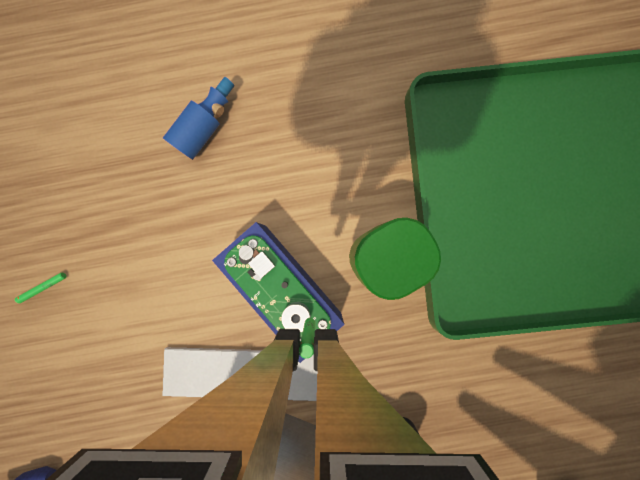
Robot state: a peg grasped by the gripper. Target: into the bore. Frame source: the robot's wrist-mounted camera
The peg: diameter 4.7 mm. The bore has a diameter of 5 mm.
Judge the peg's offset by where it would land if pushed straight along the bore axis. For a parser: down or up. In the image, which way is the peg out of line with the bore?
up
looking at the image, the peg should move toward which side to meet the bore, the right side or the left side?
the left side
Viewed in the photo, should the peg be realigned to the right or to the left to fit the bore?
Left
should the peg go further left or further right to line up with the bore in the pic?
further left
